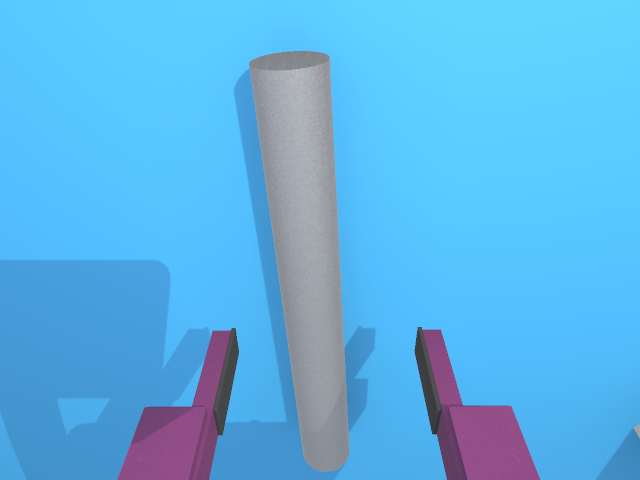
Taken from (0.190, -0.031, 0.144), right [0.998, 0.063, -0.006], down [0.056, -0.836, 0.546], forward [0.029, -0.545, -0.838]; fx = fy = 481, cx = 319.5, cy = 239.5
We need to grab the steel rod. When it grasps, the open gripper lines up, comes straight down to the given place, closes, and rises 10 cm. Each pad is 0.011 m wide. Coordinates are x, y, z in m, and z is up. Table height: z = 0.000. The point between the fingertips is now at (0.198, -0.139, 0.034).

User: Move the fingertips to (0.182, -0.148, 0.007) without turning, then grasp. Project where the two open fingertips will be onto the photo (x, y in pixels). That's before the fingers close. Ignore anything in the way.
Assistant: (205, 302) and (356, 301)

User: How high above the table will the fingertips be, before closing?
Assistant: 0.007 m

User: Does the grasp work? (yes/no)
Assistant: yes
